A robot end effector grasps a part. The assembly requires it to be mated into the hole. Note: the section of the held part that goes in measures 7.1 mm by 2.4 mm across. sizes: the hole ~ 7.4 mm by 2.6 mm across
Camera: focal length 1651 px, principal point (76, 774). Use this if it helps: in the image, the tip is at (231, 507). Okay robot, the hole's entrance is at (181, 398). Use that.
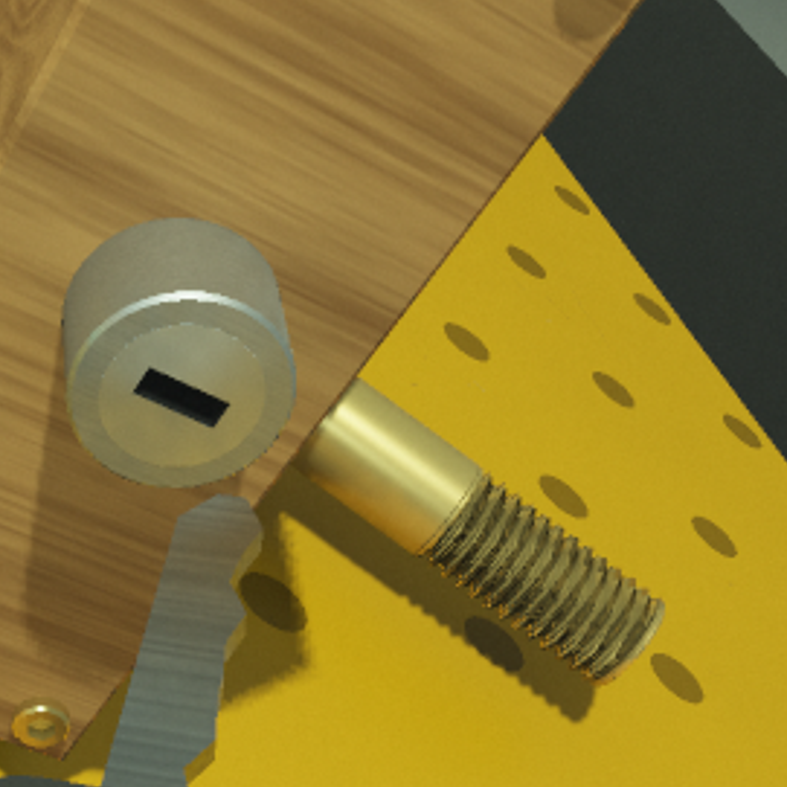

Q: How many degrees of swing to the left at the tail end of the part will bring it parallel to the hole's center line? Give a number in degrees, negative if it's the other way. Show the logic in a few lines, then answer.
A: Tip at (231, 507)
20 mm back along its center line: (180, 704)
If it were straight, that would be at (259, 690)
The difference has a component of 81.4 px to the left
At about 14.65 px/mm, that's 81.4 / 14.65 = 5.6 mm
Its tail end leans asin(5.6 / 20) = 16° that way, so its tip points to the right
=> -16
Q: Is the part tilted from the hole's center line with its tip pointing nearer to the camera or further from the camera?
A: nearer
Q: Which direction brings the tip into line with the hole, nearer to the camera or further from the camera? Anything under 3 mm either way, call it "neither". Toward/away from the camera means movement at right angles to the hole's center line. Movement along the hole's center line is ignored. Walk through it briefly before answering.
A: Tip at (231, 507), hole at (181, 398)
Gap along the axis ≈ 9.1 mm
Pushed straight in, it lands at (220, 436)
Its miss has a component of 44.3 px further from the camera
Scale that way ≈ 10.5 px/mm
Offset = 44.3 / 10.5 = 4.2 mm
=> nearer
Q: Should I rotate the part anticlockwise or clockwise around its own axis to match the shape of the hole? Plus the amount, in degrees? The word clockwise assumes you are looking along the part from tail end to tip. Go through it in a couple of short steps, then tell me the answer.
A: Across its tip, its midline runs from (217, 505) to (245, 509)
Matched to the hole, that would run from (219, 500) to (243, 514)
So it's rolled about 30° anticlockwise
=> clockwise, 30°
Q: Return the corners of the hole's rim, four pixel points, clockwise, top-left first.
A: (149, 366), (230, 403), (213, 428), (132, 392)
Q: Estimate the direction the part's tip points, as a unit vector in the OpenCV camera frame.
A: [0.23, -0.78, 0.58]
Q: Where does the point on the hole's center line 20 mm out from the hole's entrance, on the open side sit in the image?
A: (203, 563)
